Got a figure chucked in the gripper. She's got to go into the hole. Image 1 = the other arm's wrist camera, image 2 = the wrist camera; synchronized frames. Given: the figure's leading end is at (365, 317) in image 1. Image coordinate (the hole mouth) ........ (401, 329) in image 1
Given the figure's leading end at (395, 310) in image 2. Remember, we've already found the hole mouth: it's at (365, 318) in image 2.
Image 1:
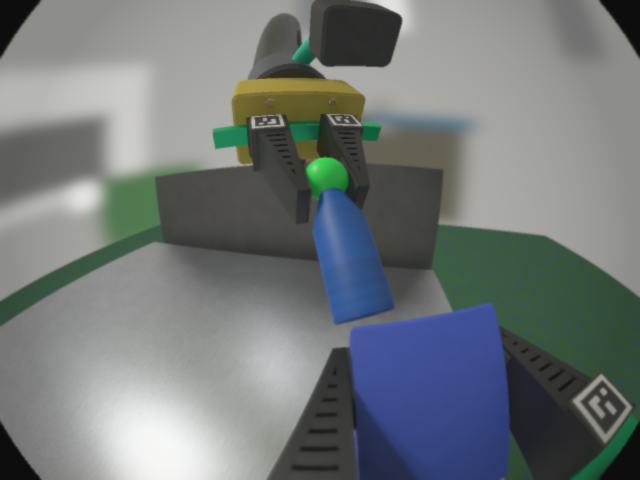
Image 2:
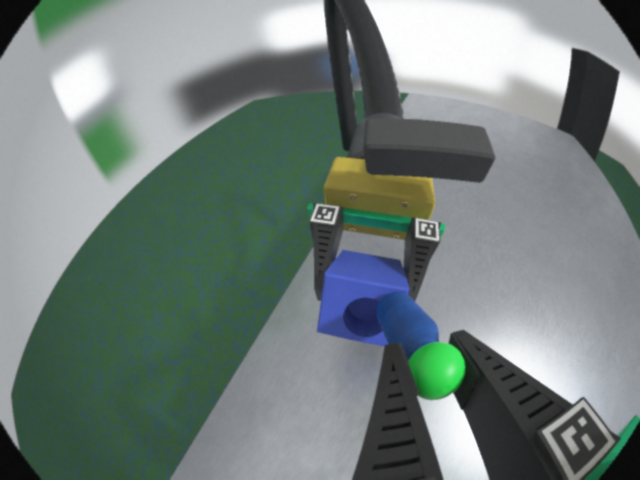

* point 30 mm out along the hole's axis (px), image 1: (388, 252)
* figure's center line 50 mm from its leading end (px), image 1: (327, 184)
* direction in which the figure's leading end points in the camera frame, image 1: [0.22, 0.89, -0.39]
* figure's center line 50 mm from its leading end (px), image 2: (432, 367)
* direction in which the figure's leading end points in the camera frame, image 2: [0.08, -0.05, 1.00]
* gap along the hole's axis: 4.0 mm
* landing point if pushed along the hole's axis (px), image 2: (394, 306)
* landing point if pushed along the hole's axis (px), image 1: (366, 330)
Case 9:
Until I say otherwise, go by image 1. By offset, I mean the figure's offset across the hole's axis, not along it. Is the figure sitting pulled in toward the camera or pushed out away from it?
Pulled in toward the camera, 11.8 mm.
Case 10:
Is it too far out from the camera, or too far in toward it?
Too far in toward the camera, 11.8 mm.
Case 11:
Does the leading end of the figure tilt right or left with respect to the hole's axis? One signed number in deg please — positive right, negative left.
8
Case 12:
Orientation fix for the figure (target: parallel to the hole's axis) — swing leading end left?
yes
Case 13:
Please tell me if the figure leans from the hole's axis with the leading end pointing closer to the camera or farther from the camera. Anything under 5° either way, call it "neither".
farther
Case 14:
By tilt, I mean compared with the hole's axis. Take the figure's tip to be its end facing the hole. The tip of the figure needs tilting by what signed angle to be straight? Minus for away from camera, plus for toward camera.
+10°
